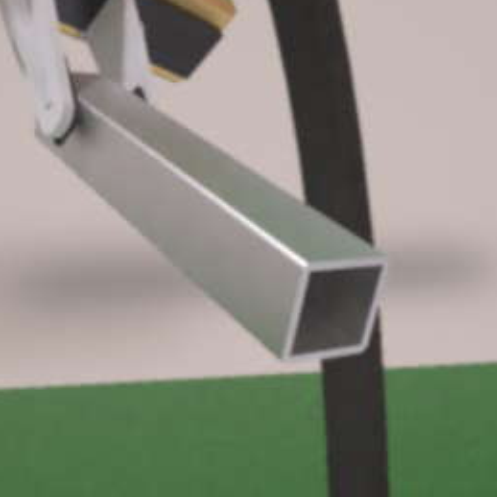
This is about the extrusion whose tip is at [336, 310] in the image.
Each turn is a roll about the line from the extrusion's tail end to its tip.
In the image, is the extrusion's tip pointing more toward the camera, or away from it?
Toward
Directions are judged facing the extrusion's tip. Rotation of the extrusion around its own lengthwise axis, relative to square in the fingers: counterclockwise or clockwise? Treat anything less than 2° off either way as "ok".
Counterclockwise
